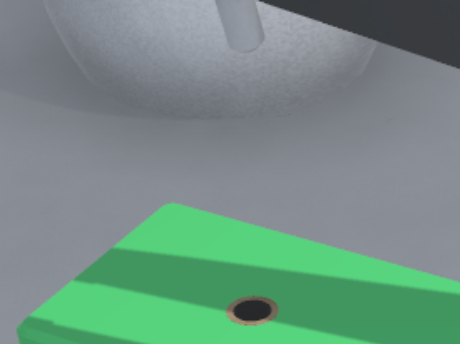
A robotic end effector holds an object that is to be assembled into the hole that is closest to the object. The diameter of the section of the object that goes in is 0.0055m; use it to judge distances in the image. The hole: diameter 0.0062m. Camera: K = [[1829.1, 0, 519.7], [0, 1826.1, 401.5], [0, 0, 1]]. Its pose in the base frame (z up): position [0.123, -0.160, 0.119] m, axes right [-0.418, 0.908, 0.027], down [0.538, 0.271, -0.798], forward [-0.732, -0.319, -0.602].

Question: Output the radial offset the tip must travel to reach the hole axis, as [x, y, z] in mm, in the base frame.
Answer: [3.7, -0.2, 0.0]
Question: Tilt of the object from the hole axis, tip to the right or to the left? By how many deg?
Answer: Right, 11°
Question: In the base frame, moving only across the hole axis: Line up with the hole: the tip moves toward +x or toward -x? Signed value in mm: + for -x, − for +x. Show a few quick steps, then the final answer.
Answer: Move to the right ≈ -2.2 mm, along [-0.55, 0.83, 0.00]
Move further from the camera ≈ -3.0 mm, along [-0.83, -0.55, 0.00]
x: -2.2 × -0.55 + -3.0 × -0.83 = 3.7 mm
=> -3.7
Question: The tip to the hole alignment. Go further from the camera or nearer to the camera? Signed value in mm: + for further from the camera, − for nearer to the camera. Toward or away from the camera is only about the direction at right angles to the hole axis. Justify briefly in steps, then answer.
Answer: Tip at (248, 44), hole at (252, 310)
Gap along the axis ≈ 44.9 mm
Pushed straight in, it lands at (265, 299)
Its miss has a component of 10.4 px further from the camera
Scale that way ≈ 3.47 px/mm
Offset = 10.4 / 3.47 = 3.0 mm
=> -3.0
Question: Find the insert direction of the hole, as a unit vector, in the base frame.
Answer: [0.00, 0.00, -1.00]
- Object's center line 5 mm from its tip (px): (239, 16)
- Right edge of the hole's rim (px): (271, 309)
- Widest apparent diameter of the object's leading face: 26 px
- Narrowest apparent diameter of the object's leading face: 15 px
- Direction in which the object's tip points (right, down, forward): [0.14, 0.68, 0.72]
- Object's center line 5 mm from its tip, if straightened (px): (245, 13)
